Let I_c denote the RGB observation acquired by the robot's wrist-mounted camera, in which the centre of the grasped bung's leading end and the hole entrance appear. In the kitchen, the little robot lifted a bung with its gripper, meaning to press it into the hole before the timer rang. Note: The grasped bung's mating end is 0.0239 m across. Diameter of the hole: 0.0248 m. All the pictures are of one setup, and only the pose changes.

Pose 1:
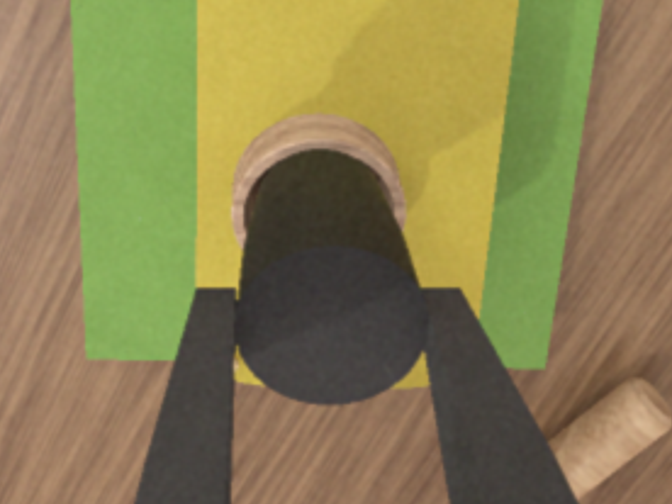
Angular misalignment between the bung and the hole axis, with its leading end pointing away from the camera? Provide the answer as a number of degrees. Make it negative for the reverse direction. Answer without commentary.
0
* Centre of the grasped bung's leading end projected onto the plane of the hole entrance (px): (318, 193)

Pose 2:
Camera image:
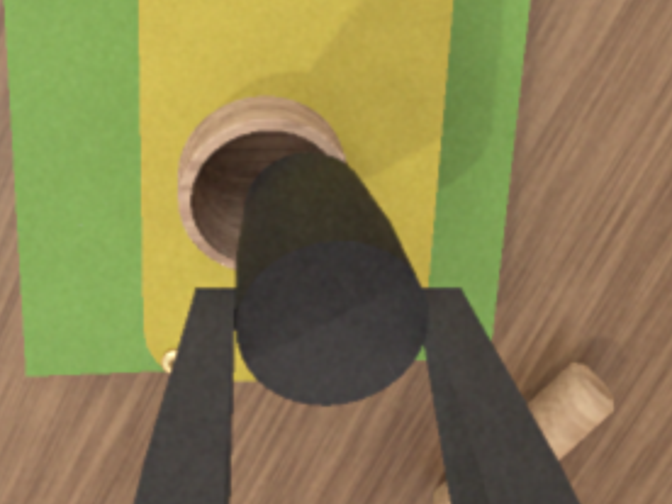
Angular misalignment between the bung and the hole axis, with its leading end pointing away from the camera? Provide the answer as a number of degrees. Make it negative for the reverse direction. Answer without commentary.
0
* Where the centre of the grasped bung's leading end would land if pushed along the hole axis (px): (303, 196)

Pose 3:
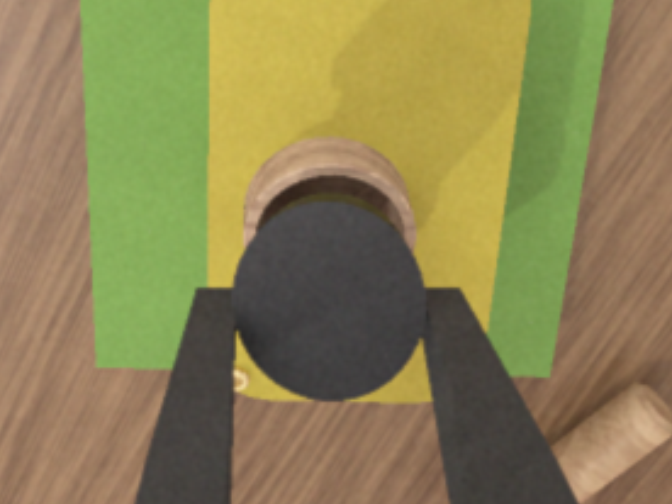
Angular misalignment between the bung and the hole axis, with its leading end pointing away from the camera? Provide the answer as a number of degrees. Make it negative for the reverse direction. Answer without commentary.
+27
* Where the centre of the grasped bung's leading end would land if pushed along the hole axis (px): (331, 239)

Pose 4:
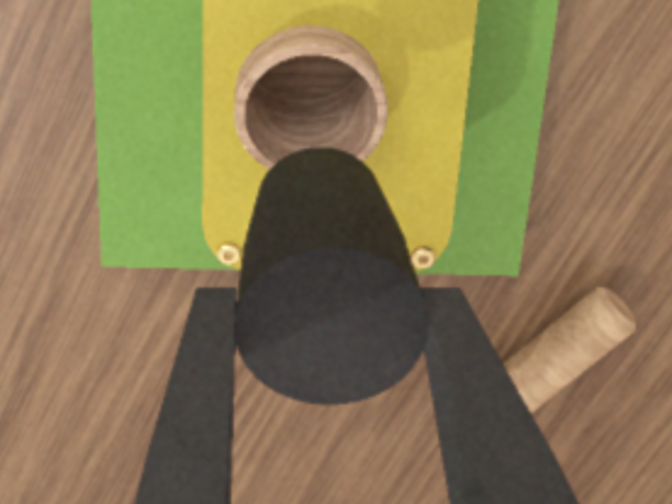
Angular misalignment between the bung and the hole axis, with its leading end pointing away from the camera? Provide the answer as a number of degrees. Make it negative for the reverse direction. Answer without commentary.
0
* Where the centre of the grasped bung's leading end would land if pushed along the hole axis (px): (311, 115)

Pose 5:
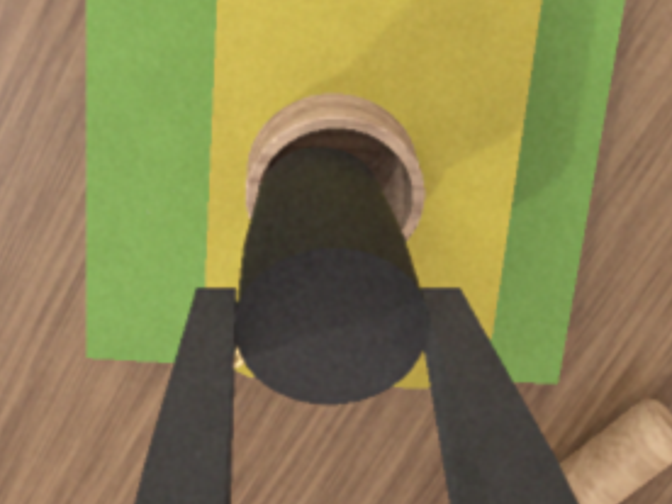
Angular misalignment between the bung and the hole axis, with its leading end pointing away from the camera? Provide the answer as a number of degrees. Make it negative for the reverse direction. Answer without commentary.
-4
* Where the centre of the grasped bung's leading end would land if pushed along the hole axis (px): (319, 198)

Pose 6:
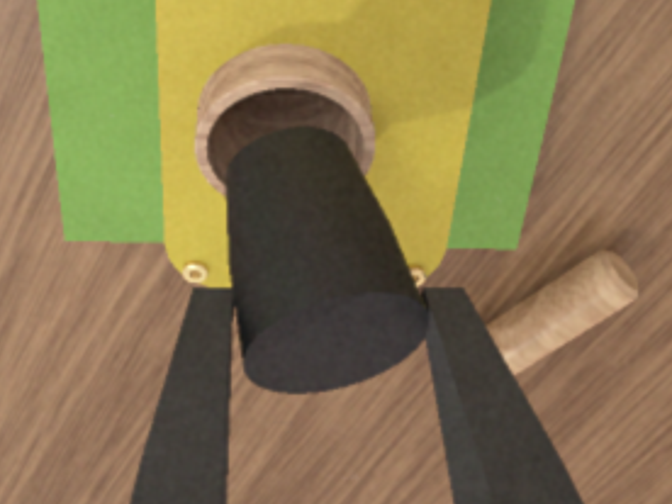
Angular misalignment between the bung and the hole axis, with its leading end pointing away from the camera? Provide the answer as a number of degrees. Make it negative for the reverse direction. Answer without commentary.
-11
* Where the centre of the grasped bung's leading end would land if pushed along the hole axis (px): (287, 150)

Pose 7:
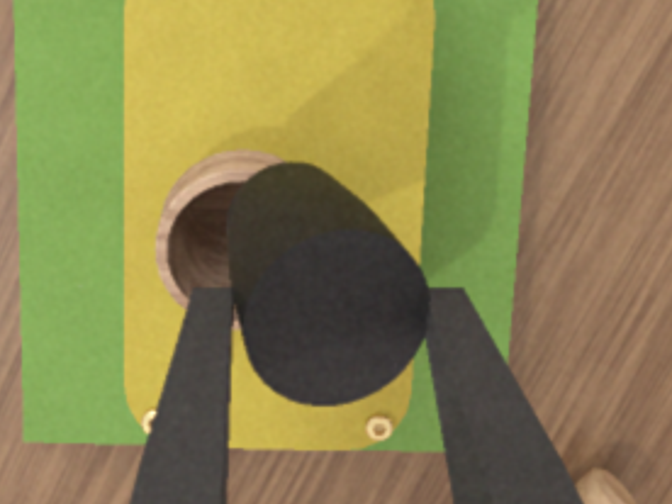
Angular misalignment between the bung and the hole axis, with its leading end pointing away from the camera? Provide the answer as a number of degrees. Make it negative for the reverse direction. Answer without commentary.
-1
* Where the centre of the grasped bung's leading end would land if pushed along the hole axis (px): (287, 211)

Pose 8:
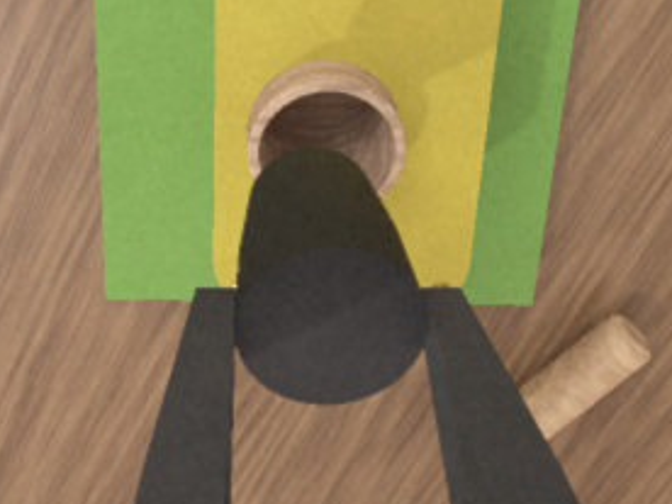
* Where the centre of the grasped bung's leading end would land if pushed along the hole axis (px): (304, 135)
